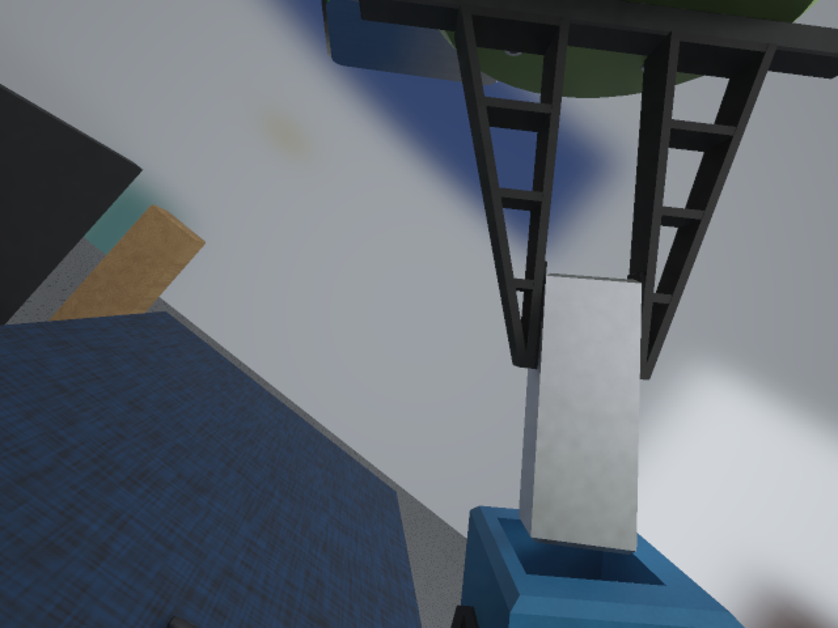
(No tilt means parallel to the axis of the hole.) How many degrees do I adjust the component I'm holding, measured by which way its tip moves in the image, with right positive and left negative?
-3°

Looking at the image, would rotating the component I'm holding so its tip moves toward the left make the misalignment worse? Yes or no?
No

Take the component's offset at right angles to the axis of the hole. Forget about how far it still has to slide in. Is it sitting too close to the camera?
Yes

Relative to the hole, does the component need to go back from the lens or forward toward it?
Back from the lens, 2 mm.

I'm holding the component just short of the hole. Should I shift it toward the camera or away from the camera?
I should shift it away from the camera.

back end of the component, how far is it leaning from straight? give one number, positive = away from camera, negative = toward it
+9°
